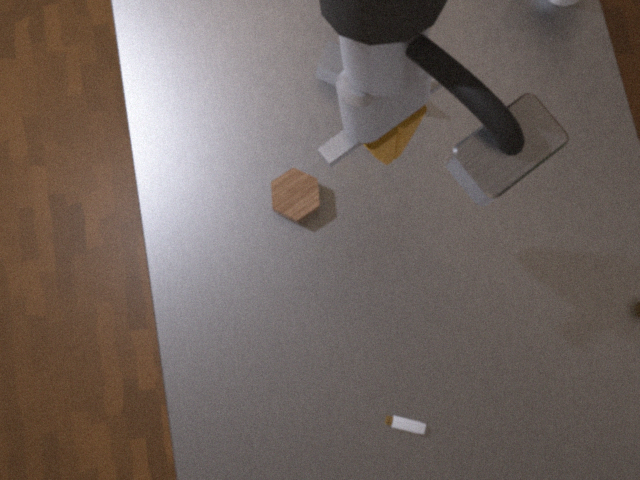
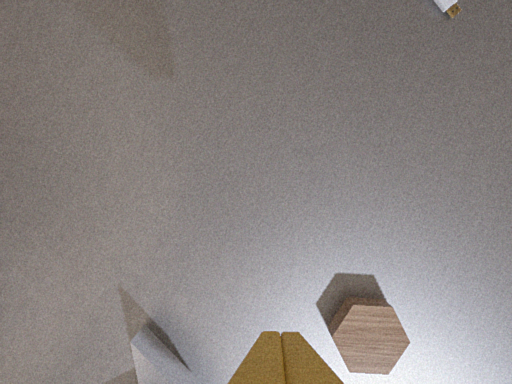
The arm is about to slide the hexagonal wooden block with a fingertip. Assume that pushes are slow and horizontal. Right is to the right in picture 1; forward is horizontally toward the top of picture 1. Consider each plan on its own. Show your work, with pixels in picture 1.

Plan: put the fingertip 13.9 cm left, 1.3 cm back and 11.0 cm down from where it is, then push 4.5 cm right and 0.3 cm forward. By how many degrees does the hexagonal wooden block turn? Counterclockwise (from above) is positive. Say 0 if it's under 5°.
Center of mass: [295, 195]
Path: [233, 200] to [279, 197]
The line of the push goes through the center of mass.
That leaves almost no lever to turn it.
Answer: 0

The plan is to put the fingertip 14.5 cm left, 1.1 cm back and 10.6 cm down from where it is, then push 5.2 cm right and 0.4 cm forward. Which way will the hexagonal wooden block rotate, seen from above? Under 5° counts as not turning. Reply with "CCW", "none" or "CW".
Center of mass: [295, 195]
Path: [226, 198] to [280, 194]
Looking along the push, its line passes 0.2 cm left of the center of mass.
That leaves almost no lever to turn it.
Answer: none

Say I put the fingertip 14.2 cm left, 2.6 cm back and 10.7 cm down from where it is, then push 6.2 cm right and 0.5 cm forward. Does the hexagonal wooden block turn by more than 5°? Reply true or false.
Center of mass: [295, 195]
Path: [230, 212] to [294, 208]
Looking along the push, its line passes 1.3 cm right of the center of mass.
Pushing on the right turns it counterclockwise.
Answer: true
